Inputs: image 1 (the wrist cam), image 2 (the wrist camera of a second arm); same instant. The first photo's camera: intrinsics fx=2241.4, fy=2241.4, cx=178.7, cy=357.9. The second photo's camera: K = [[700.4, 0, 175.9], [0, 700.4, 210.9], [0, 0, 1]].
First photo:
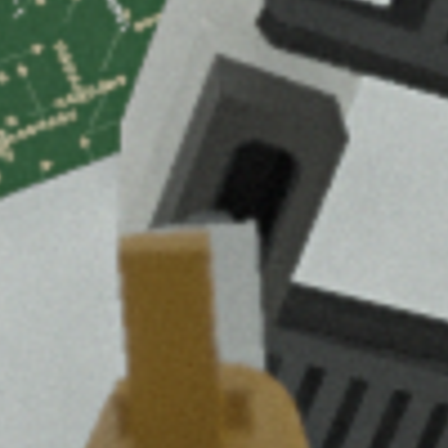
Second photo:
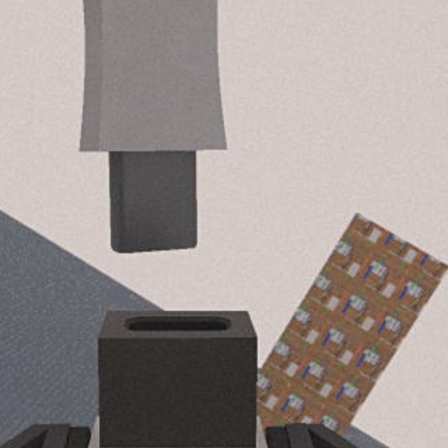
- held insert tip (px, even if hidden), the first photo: [212, 274]
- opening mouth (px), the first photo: [245, 216]
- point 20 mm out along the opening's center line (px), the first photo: [259, 326]
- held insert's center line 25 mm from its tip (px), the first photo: [204, 434]
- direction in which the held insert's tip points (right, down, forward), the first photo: [0.03, -0.37, 0.93]
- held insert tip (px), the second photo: [154, 249]
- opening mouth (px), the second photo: [177, 323]
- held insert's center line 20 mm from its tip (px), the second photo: [151, 41]
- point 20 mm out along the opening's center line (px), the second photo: [177, 115]
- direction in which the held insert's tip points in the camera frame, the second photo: [0.01, 1.00, 0.09]
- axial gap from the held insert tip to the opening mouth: 7.0 mm
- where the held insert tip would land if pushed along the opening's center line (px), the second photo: [155, 318]
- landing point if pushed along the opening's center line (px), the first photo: [209, 238]
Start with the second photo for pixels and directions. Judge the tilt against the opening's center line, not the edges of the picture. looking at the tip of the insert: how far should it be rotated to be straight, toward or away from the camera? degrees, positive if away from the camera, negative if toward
+2.4°
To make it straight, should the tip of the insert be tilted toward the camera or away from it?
The tip should be tilted 2.4° away from the camera.
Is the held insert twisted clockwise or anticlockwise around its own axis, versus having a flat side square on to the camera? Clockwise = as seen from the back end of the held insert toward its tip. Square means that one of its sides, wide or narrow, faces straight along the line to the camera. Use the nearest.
anticlockwise
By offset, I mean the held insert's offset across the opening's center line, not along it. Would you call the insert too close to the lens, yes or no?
No
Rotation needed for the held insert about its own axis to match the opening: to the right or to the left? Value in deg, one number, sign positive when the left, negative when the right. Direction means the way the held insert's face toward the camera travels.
24.3
